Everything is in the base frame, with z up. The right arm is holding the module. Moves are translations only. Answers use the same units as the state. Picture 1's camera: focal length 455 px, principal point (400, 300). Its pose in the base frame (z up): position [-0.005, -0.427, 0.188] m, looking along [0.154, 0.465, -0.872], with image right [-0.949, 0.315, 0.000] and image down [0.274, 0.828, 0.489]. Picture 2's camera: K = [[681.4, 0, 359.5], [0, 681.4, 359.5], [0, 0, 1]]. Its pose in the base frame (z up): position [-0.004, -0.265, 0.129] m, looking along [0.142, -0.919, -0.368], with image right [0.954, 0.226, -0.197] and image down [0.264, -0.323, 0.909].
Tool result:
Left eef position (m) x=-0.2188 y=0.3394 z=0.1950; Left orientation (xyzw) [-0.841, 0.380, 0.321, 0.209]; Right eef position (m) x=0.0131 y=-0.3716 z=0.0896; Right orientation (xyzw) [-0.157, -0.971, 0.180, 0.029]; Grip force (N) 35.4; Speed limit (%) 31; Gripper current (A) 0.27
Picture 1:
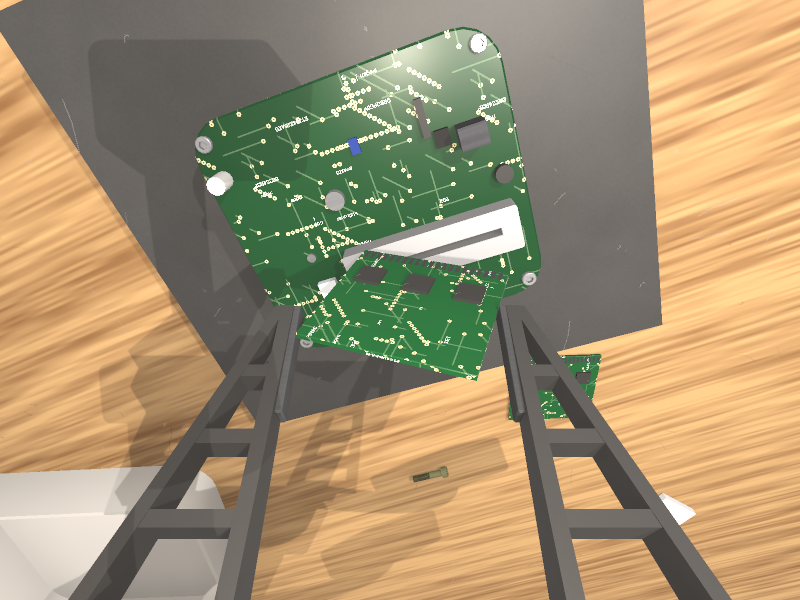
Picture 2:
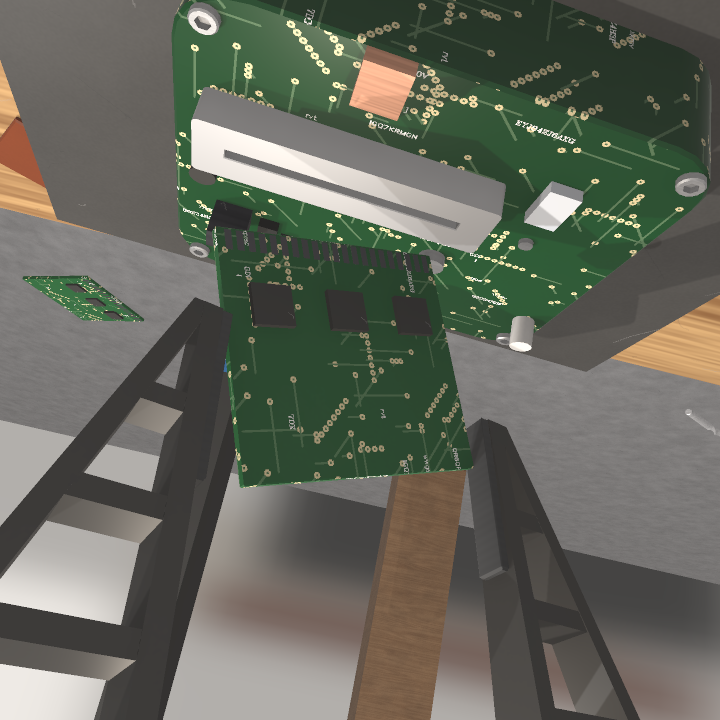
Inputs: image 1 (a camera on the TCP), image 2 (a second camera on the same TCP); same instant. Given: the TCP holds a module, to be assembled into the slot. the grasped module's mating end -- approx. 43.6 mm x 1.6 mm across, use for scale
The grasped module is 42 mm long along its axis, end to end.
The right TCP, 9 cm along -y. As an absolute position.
x=0.0131 y=-0.4616 z=0.0896
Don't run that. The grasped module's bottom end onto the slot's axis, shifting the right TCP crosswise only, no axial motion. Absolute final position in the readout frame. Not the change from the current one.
x=0.0131 y=-0.3703 z=0.0896
